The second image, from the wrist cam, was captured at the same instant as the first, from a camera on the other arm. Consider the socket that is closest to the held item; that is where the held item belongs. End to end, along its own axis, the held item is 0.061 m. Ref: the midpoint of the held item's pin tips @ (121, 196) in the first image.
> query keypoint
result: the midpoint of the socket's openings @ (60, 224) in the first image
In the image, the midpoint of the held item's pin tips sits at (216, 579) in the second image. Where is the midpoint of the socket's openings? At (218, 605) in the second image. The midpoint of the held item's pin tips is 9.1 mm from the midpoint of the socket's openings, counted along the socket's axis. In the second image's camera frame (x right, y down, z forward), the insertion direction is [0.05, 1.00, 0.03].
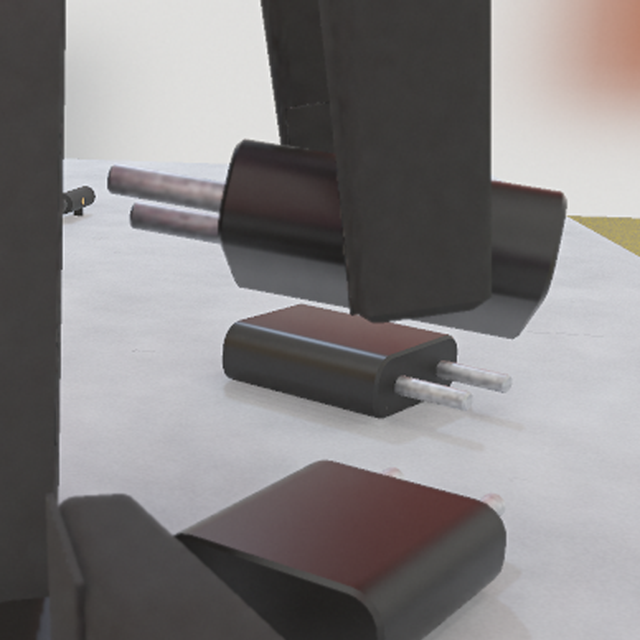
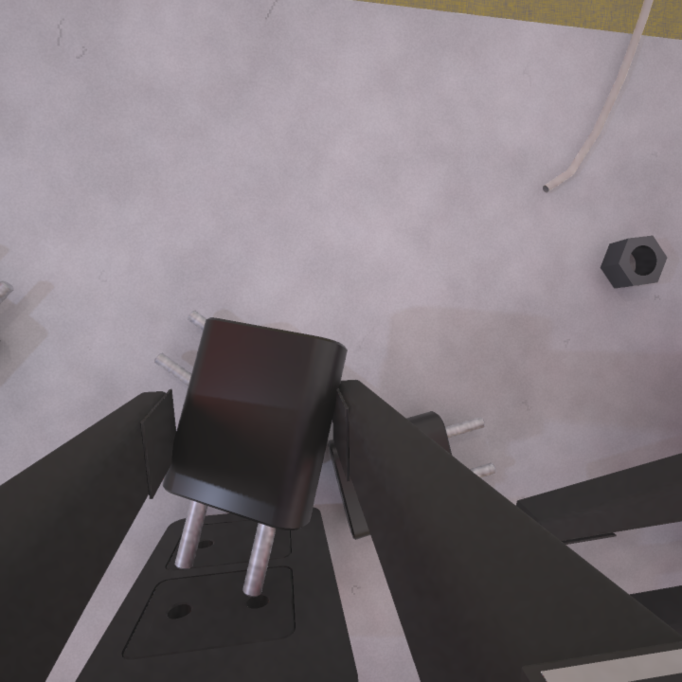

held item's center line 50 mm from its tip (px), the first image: (460, 257)
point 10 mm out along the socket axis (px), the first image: (126, 225)
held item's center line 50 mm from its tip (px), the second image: (266, 374)
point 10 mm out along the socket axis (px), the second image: (216, 565)
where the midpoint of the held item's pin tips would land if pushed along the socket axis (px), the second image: (218, 616)
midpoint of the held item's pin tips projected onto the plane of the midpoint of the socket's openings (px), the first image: (61, 195)
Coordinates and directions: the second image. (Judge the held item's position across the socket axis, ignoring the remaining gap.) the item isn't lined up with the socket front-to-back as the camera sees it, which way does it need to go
back, away from the camera
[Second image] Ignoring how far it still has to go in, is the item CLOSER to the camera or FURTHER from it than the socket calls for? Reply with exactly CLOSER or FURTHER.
CLOSER
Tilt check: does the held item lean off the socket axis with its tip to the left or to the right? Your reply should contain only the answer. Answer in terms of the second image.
left
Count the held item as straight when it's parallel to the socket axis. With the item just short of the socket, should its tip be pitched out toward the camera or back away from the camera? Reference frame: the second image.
Back away from the camera
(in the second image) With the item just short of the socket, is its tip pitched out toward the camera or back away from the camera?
Out toward the camera
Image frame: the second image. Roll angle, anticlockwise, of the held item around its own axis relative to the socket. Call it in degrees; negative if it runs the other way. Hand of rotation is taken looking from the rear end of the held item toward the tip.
-23.9
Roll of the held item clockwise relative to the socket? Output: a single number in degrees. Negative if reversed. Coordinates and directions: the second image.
23.9
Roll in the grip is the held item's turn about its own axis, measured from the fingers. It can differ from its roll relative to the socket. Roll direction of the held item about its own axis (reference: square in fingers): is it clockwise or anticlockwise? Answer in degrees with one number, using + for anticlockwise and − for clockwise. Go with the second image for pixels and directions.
-23.0
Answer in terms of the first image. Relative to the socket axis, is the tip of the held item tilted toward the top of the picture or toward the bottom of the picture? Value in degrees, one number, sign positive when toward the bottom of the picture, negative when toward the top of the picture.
-8.7
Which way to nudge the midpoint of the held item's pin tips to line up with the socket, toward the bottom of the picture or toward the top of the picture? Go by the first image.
down
